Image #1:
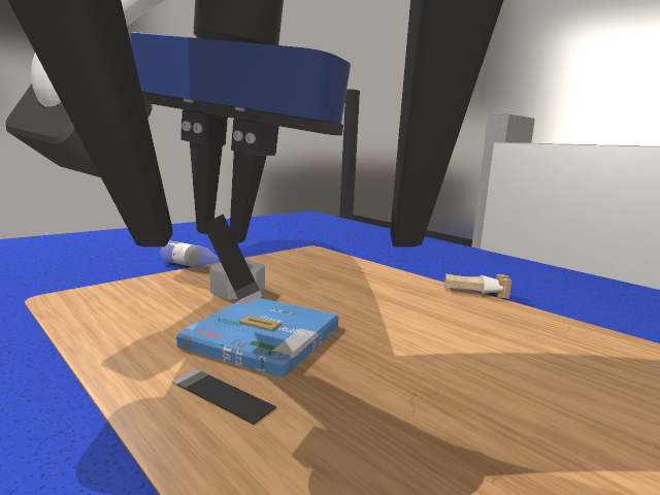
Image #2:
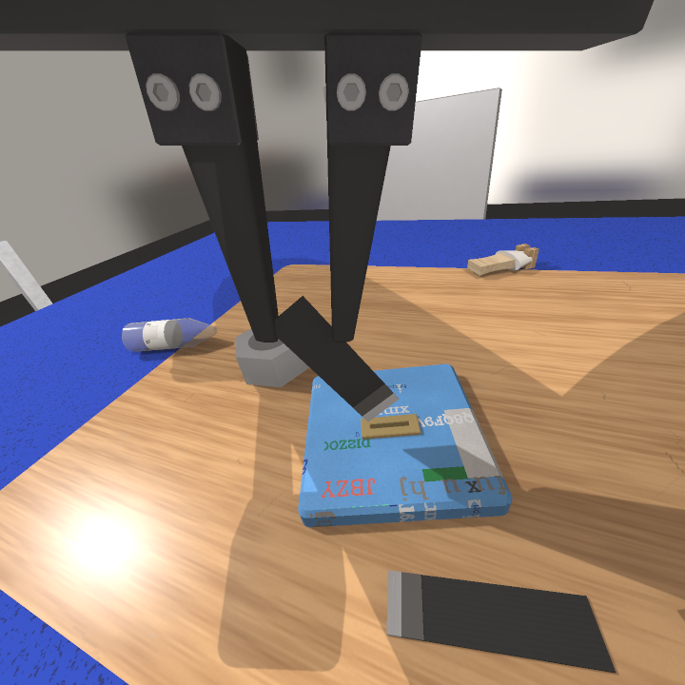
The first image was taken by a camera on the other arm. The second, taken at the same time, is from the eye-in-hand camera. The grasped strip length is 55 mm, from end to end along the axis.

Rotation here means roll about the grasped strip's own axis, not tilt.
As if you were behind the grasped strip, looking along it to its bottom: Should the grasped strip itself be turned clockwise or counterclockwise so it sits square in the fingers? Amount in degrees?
13° clockwise
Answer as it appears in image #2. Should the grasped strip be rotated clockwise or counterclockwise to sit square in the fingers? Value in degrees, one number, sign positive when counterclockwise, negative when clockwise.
-13
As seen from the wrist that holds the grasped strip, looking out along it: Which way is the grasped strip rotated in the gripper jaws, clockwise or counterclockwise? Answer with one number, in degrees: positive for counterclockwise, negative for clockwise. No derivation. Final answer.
+13
